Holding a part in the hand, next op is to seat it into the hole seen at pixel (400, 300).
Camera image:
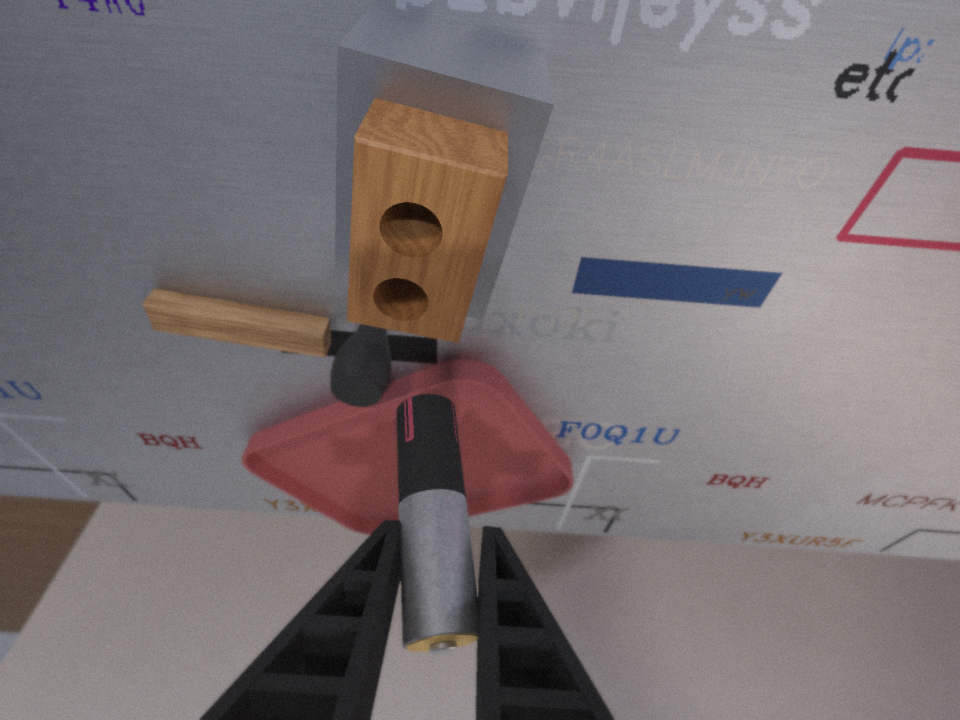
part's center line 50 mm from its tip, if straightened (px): [391, 642]
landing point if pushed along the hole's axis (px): [437, 328]
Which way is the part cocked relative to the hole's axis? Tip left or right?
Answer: left
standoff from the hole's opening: 29 mm
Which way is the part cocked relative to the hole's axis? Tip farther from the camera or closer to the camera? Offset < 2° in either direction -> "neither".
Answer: neither
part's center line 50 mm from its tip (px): [443, 643]
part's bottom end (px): [425, 409]
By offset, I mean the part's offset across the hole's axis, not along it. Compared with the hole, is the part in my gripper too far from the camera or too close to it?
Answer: It's too far from the camera.
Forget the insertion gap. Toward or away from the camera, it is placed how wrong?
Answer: Too far away from the camera
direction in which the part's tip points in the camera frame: [-0.13, -0.77, 0.63]
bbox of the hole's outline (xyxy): [373, 278, 428, 320]
